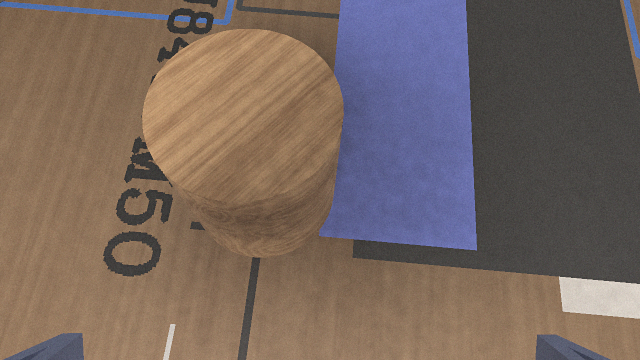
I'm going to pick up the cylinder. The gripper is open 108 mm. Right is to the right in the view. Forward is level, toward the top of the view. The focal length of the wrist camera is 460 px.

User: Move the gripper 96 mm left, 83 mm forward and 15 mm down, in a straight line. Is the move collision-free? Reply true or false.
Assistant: false

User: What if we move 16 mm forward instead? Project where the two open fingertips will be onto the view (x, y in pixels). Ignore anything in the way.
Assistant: (95, 284) and (524, 286)

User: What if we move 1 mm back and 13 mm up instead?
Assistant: (53, 351) and (564, 352)
